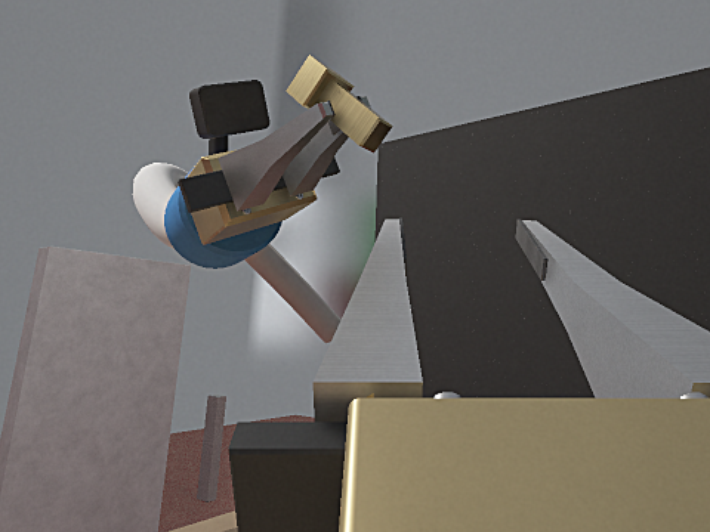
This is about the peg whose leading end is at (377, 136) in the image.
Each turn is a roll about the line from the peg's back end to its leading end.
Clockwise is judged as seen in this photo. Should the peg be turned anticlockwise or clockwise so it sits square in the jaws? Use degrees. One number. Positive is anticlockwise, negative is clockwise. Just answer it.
31

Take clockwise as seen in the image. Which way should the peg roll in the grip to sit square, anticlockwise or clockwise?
anticlockwise

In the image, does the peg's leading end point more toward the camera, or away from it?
toward

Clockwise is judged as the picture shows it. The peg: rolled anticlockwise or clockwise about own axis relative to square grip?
clockwise

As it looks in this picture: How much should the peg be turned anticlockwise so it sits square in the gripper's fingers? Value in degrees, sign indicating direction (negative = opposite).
31
